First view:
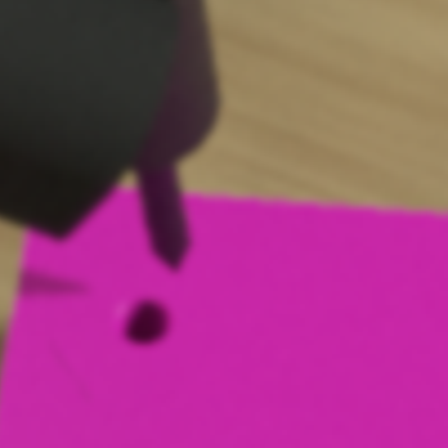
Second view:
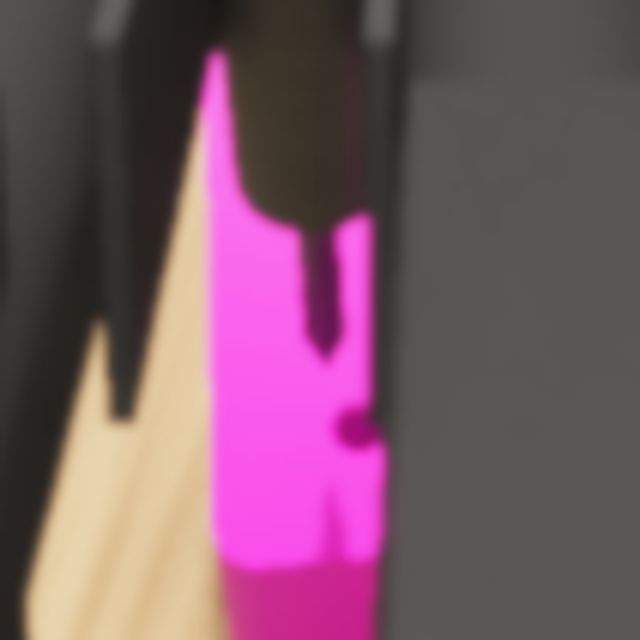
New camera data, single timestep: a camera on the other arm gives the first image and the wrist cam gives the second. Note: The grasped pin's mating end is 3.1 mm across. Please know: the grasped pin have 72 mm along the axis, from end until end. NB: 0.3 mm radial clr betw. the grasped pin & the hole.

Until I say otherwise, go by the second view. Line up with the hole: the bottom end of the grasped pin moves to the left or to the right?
Right
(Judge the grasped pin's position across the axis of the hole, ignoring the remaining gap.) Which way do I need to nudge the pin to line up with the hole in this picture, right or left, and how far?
Right, 2.0 mm
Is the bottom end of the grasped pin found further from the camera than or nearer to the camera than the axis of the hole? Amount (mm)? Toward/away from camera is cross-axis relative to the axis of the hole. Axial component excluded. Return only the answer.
Further, 2.5 mm
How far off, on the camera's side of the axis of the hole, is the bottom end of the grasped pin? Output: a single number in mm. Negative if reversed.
-2.5
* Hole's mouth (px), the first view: [143, 321]
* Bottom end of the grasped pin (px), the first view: [175, 271]
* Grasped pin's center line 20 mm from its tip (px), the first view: [149, 140]
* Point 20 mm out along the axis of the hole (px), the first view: [115, 195]
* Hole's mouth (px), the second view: [358, 427]
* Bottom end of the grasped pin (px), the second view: [327, 365]
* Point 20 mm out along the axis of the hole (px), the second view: [350, 278]
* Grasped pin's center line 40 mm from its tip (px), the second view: [303, 23]
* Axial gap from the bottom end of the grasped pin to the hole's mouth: 4.6 mm
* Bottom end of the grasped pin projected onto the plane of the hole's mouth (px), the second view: [329, 398]
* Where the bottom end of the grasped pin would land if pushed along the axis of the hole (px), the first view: [181, 299]
